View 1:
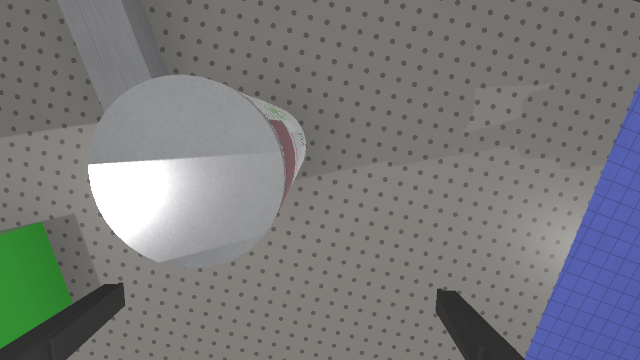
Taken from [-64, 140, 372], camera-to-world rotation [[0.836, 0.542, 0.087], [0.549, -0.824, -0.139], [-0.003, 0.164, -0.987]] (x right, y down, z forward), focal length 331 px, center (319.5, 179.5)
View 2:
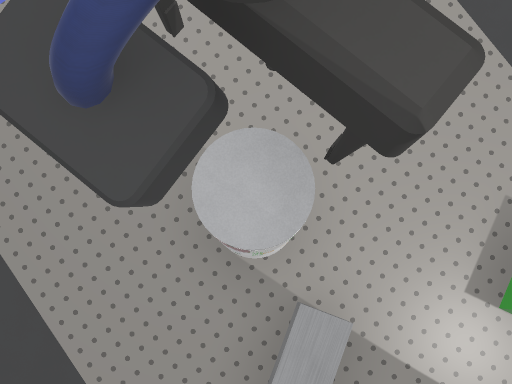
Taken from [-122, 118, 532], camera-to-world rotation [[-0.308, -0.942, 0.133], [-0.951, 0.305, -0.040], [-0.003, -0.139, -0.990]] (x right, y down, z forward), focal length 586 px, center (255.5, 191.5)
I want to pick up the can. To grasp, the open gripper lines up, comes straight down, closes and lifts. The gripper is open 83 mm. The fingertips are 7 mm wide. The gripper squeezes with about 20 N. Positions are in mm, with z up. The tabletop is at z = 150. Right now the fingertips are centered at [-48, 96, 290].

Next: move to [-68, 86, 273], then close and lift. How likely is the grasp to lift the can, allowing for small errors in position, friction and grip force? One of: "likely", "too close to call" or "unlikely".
unlikely

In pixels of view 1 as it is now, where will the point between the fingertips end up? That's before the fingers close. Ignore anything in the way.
[215, 262]

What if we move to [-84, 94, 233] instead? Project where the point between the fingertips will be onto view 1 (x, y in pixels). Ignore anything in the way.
[224, 190]

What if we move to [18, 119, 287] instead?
[521, 348]
